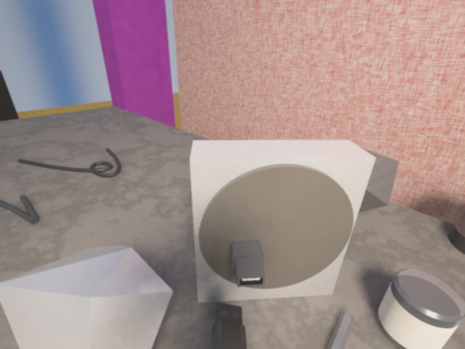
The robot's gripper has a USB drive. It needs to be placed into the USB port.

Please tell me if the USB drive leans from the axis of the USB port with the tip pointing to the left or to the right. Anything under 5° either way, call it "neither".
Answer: neither
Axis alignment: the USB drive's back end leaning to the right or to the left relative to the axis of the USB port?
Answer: left
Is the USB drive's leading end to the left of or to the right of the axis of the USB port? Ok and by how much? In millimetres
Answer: left, 12.9 mm
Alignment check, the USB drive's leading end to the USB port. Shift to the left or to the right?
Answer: right
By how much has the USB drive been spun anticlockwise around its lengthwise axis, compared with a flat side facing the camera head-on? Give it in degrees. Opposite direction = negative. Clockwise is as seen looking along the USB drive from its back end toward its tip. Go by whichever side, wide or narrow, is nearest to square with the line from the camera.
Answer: -12.9
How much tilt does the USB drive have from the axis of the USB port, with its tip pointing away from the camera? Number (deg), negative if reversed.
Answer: +12.0
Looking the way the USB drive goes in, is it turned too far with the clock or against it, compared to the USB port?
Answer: With it
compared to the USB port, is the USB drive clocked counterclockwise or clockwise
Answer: clockwise
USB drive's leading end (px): (228, 307)
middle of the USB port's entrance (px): (251, 281)
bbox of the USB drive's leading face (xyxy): [215, 301, 242, 313]
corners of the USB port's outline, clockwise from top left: (239, 279), (263, 277), (262, 284), (239, 285)
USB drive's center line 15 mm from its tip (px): (228, 335)
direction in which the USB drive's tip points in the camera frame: [0.00, -0.27, 0.96]
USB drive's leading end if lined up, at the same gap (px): (255, 304)
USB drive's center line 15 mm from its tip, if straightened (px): (231, 340)
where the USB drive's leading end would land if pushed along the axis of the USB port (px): (227, 284)
